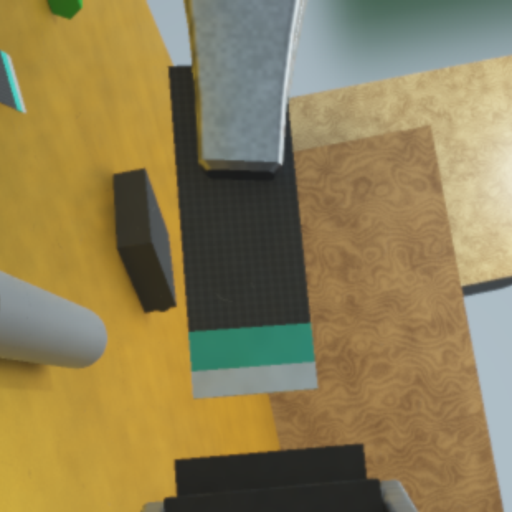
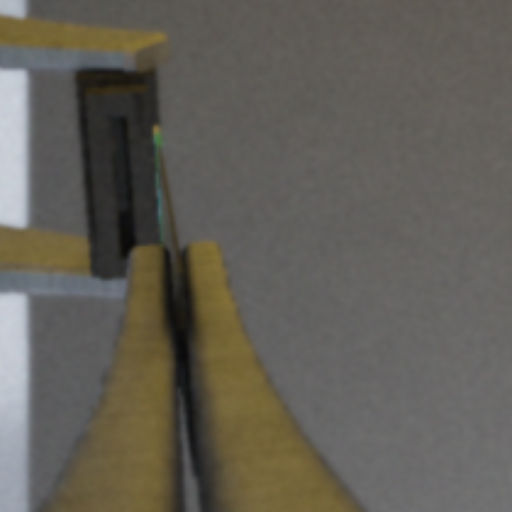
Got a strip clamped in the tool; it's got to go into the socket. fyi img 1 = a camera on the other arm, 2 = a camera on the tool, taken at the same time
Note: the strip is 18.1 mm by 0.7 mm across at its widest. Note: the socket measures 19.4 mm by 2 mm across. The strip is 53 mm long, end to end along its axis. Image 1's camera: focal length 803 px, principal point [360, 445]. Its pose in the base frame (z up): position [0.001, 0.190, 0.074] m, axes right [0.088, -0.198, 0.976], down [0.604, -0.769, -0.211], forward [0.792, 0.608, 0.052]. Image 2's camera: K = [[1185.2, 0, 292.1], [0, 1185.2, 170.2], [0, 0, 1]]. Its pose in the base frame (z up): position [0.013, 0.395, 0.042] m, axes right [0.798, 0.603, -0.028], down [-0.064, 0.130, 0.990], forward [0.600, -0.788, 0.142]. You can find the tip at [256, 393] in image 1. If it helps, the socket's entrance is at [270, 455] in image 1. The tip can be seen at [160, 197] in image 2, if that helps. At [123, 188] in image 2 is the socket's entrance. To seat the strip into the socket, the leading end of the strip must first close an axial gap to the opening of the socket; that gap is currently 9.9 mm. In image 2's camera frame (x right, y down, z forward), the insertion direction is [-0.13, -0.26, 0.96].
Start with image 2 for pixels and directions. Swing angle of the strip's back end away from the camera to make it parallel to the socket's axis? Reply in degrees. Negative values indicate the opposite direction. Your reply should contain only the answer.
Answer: 0
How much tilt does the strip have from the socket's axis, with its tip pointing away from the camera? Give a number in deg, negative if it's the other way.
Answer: 0
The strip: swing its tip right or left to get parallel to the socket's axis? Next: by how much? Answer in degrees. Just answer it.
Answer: Right, 1 degree
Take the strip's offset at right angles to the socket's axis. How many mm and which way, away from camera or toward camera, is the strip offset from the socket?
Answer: 1.5 mm toward the camera.
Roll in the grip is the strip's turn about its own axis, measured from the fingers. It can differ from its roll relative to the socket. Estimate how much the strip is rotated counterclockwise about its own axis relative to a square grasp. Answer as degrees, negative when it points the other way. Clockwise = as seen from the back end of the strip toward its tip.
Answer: 0
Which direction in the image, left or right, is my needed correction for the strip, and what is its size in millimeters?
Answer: Left, 4.7 mm
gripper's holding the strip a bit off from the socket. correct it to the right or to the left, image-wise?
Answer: to the left
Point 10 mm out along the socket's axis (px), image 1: [264, 385]
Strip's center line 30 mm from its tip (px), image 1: [238, 202]
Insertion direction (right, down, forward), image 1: [0.10, 0.98, -0.15]
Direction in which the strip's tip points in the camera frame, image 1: [0.11, 0.98, -0.16]
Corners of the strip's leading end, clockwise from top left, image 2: [153, 126], [158, 126], [168, 265], [162, 265]
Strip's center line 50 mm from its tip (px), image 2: [185, 360]
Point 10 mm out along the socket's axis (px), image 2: [122, 210]
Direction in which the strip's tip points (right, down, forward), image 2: [-0.15, -0.25, 0.96]
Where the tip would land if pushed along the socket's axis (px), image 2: [158, 176]
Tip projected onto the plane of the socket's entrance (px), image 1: [261, 460]
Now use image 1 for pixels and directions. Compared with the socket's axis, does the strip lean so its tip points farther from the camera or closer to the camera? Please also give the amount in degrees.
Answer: Closer, 1 degree
